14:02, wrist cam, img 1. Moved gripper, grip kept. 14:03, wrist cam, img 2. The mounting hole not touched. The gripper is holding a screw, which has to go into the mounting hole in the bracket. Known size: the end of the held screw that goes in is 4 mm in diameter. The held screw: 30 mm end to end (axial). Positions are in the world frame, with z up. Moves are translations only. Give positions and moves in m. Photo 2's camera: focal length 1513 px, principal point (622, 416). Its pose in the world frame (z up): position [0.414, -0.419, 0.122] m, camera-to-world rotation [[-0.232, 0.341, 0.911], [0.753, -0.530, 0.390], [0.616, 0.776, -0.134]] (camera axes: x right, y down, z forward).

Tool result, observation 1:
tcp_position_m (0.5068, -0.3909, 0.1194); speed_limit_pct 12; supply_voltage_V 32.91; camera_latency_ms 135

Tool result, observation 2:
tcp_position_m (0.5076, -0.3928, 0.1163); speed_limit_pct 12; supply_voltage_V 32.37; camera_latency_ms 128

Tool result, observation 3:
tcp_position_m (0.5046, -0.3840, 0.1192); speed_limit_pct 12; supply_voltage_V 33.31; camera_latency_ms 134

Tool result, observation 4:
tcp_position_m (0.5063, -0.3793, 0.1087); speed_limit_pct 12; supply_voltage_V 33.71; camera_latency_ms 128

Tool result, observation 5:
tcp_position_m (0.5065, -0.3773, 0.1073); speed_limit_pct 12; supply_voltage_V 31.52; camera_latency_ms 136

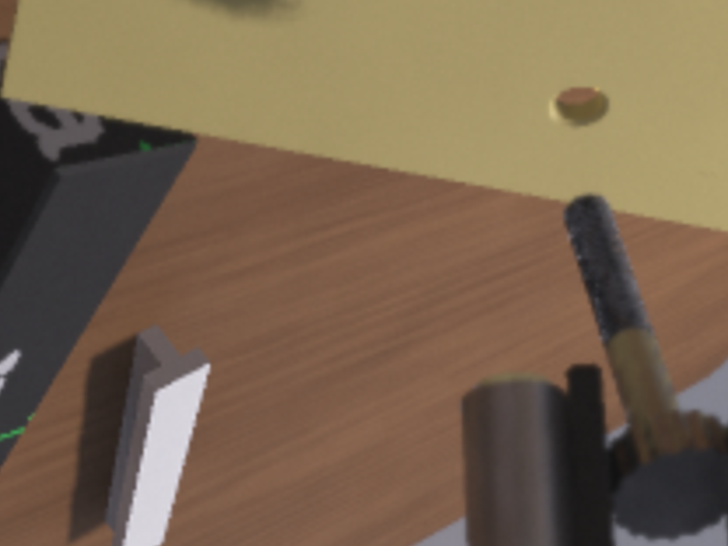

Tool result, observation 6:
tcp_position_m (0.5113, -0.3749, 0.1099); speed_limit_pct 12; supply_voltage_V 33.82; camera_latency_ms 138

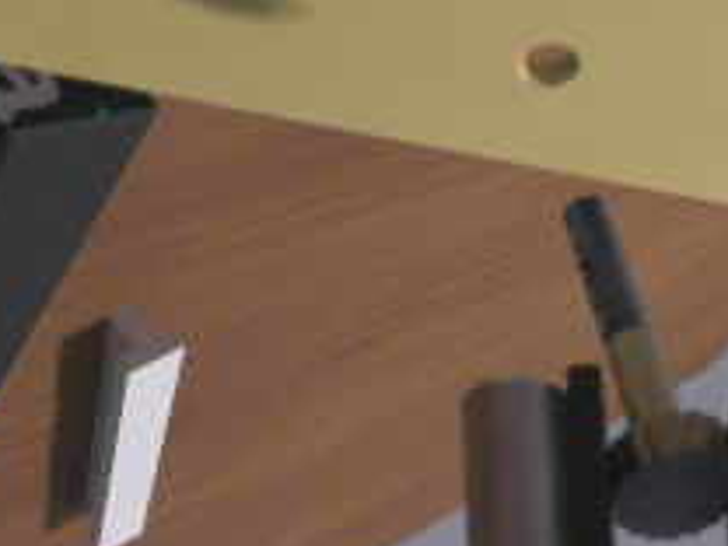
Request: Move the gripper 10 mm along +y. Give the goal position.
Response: (0.5113, -0.3649, 0.1099)

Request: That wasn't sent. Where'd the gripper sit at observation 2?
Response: (0.5076, -0.3928, 0.1163)
